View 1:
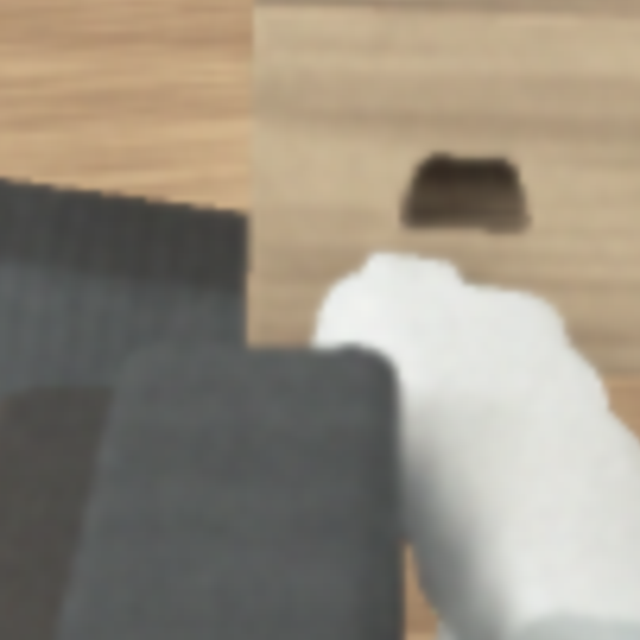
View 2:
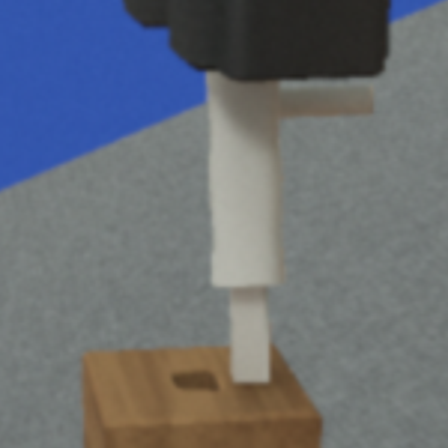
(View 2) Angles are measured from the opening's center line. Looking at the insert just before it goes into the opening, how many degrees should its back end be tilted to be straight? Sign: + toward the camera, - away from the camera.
+11°
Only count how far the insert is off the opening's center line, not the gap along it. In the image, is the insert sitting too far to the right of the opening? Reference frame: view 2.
Yes
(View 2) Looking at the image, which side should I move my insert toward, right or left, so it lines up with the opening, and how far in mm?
Left, 4.0 mm
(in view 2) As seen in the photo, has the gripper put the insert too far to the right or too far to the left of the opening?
It has put it too far to the right.
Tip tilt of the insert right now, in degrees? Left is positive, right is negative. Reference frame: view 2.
-2°
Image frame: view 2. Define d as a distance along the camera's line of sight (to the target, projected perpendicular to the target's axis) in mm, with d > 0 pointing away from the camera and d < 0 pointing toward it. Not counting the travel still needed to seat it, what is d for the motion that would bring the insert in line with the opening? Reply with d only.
1.7
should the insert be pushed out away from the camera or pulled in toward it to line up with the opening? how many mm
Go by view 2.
pushed out away from the camera, 1.7 mm
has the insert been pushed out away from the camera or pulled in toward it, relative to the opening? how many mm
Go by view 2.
pulled in toward the camera, 1.7 mm
